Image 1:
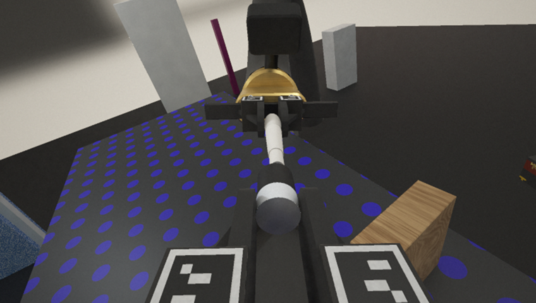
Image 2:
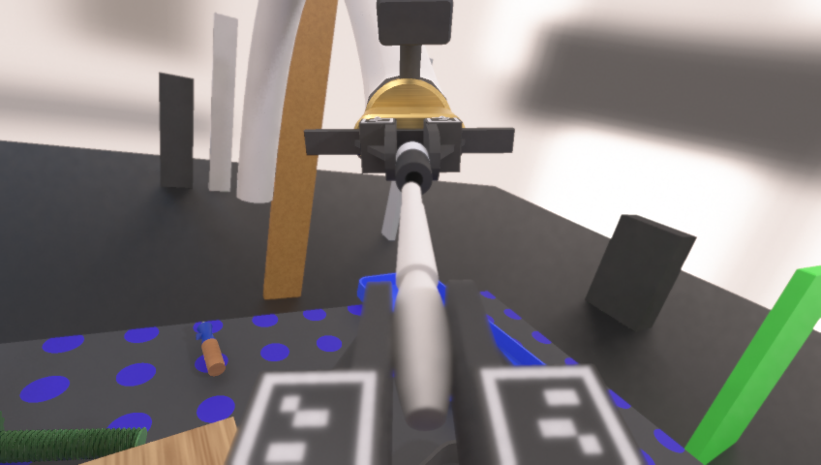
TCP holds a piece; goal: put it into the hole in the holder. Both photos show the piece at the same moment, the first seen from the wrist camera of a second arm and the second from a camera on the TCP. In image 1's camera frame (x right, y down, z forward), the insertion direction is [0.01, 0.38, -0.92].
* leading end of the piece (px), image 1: (277, 167)
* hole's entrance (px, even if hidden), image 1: (275, 178)
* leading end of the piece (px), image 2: (411, 190)
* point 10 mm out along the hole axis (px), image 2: (414, 191)
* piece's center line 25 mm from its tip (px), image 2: (413, 226)
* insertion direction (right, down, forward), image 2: [-0.03, -0.52, 0.85]
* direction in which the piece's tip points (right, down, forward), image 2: [-0.03, -0.52, 0.85]
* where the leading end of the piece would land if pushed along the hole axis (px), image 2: (410, 179)
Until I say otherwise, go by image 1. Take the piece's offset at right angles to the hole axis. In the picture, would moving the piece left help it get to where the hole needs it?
Yes
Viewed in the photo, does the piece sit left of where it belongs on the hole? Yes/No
No
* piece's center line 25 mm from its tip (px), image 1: (275, 146)
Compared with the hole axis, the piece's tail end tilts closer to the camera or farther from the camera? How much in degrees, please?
0°
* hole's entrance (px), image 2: (414, 179)
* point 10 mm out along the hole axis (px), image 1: (274, 167)
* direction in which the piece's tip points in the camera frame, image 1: [0.01, 0.38, -0.92]
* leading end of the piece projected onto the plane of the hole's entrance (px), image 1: (278, 178)
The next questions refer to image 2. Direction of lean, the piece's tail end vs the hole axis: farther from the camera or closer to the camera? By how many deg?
0°
